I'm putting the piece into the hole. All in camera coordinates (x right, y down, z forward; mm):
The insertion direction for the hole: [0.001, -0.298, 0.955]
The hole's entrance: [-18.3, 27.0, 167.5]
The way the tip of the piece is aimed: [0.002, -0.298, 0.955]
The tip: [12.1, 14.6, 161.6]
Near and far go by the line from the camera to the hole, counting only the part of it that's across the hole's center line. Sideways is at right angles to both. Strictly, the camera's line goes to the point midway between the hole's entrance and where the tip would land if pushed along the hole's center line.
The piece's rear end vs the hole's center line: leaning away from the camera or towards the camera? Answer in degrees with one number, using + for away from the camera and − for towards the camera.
0
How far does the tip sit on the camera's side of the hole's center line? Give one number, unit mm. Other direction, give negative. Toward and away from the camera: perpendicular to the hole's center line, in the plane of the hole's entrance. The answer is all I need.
15
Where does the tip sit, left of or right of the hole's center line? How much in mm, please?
right, 30 mm
